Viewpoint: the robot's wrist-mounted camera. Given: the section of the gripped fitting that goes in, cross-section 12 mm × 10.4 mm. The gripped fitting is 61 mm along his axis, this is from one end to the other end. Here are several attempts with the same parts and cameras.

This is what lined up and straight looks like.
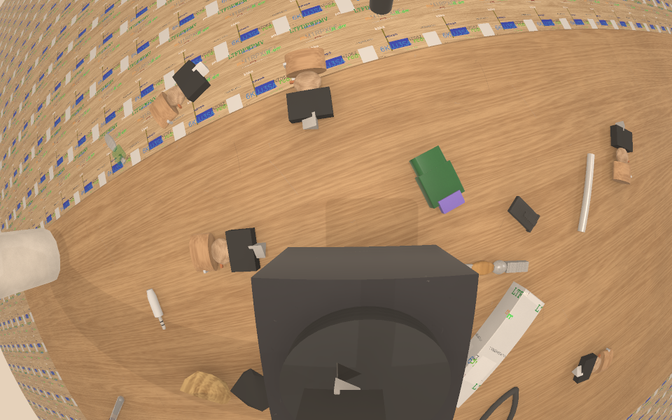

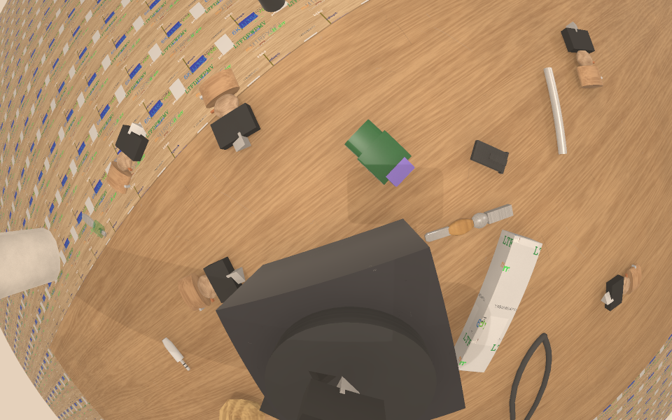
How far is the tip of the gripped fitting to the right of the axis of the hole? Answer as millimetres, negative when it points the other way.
10.7
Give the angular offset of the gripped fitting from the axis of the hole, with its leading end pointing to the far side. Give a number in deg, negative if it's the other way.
4
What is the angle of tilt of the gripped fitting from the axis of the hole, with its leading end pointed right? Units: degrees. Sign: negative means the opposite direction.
0
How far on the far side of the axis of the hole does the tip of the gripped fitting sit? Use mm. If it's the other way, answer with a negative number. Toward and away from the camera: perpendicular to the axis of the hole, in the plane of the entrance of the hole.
-5.7
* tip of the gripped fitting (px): (344, 387)
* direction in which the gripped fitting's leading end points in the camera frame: [0.07, -0.06, 1.00]
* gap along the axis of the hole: 9.8 mm

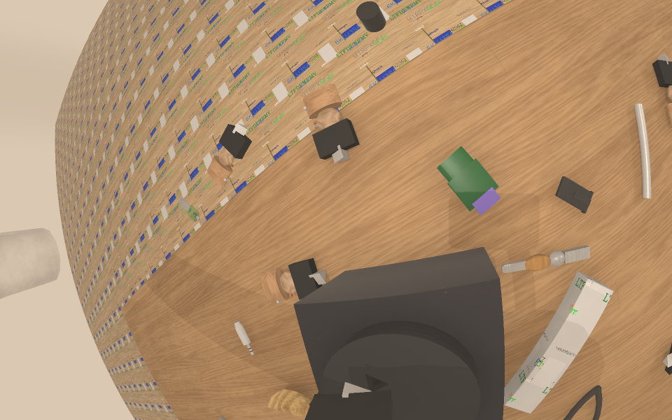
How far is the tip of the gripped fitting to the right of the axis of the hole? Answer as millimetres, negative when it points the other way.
-6.0
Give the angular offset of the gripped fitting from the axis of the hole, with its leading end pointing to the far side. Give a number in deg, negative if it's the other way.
8
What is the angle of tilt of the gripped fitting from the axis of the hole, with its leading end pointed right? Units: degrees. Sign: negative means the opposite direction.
-13
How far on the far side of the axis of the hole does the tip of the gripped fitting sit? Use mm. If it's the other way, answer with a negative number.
-8.3
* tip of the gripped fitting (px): (355, 391)
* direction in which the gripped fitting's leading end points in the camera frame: [0.15, -0.01, 0.99]
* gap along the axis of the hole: 19.9 mm

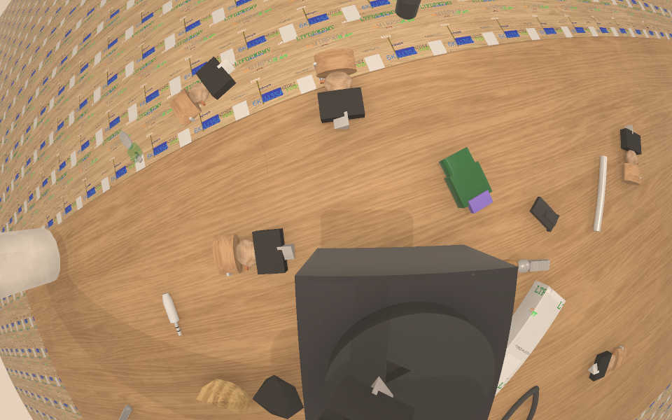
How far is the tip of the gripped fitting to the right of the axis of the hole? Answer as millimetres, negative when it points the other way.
-7.5
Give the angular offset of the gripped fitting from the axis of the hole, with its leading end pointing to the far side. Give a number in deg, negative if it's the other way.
-1
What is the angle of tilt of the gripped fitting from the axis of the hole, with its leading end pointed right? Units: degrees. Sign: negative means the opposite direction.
17
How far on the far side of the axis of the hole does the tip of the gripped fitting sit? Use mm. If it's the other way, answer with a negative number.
0.6
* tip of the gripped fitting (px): (379, 387)
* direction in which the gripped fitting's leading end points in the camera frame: [0.34, -0.09, 0.93]
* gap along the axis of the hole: 9.4 mm

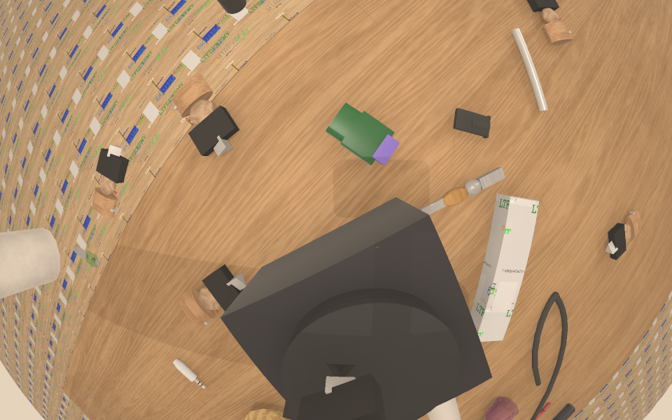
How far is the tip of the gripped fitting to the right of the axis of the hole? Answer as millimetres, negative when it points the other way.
0.0
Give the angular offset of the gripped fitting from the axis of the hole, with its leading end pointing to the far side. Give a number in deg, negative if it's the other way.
0
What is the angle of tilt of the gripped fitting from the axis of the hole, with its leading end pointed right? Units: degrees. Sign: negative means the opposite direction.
0
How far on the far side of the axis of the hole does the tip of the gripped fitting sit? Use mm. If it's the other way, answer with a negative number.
0.0
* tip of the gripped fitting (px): (340, 382)
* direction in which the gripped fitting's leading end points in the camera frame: [0.03, -0.14, 0.99]
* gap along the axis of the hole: 8.0 mm

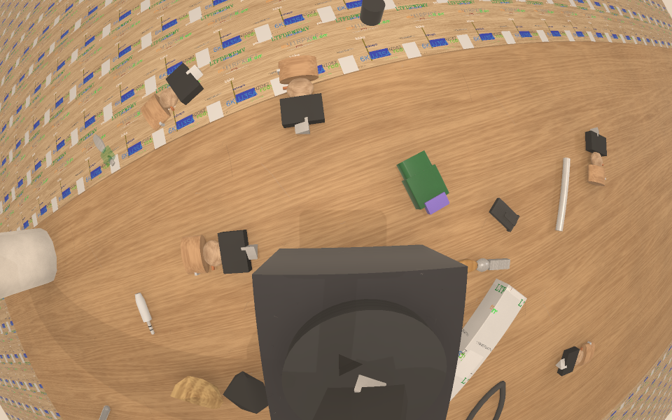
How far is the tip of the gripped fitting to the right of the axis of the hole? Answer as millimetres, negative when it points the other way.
8.7
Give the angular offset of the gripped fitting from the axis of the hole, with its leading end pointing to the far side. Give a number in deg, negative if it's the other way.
-4
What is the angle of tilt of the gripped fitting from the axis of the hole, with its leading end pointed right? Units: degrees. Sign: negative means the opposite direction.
17
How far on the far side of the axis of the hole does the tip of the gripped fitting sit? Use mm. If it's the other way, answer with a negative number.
0.0
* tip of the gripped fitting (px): (370, 384)
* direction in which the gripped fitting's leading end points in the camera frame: [0.26, -0.13, 0.96]
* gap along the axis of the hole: 18.0 mm

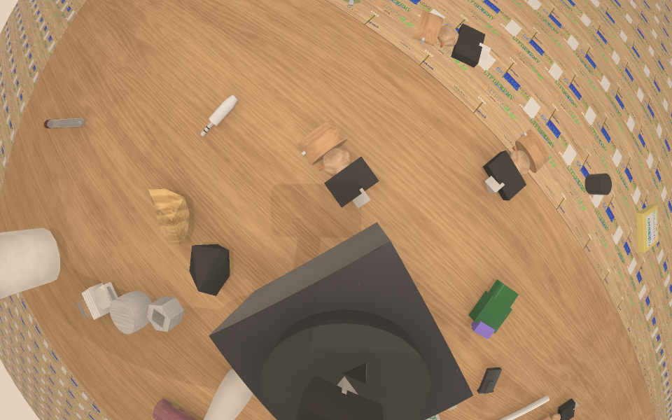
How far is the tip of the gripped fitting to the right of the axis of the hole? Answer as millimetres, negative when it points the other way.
-6.0
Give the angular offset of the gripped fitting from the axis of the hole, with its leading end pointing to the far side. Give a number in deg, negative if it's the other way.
0
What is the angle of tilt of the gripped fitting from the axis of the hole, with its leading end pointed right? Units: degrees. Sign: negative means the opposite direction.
0
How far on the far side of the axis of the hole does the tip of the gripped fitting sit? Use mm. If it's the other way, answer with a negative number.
-0.1
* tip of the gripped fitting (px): (344, 387)
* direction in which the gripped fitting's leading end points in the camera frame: [0.07, -0.06, 1.00]
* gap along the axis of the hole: 11.1 mm

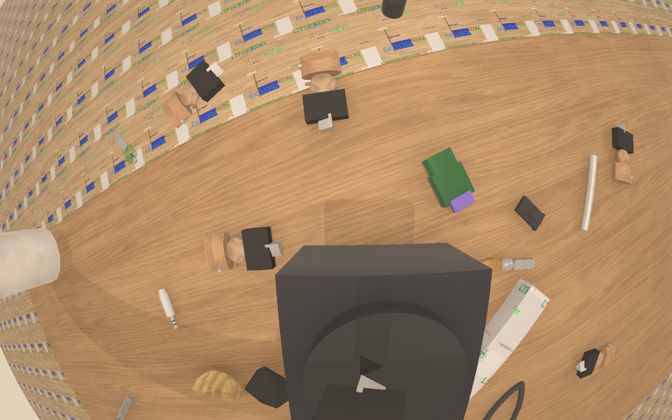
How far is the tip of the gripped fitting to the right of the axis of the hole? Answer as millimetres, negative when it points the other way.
0.1
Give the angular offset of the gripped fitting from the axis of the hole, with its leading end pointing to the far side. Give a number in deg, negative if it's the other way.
-2
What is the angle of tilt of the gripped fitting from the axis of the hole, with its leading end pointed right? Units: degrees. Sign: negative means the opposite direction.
11
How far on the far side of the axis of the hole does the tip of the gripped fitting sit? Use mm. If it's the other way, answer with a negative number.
-2.0
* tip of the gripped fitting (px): (369, 385)
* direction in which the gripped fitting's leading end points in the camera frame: [0.26, -0.11, 0.96]
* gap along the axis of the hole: 17.4 mm
